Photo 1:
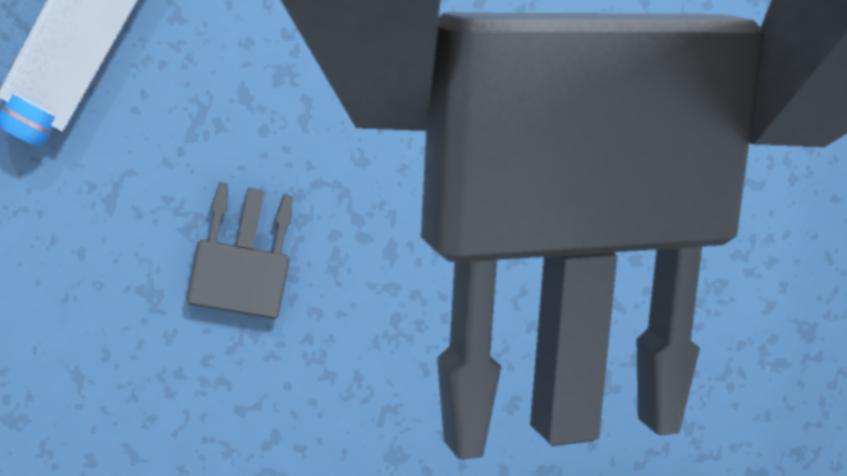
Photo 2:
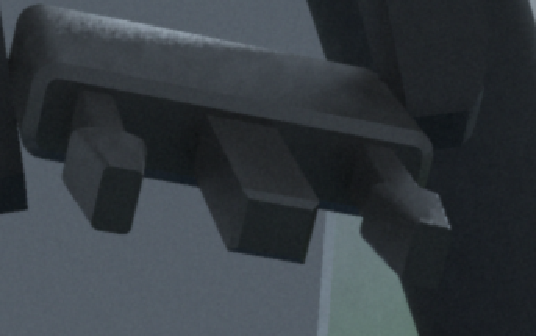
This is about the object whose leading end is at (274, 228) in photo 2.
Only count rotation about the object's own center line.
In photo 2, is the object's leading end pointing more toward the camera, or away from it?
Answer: Toward

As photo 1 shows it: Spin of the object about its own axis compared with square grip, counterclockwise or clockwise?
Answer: Counterclockwise

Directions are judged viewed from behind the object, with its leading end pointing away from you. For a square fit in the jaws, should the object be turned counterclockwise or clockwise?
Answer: Clockwise

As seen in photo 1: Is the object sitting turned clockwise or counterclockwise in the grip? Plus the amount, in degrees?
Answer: Counterclockwise, 19°

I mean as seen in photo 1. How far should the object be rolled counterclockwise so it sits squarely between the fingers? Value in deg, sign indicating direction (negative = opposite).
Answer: -19
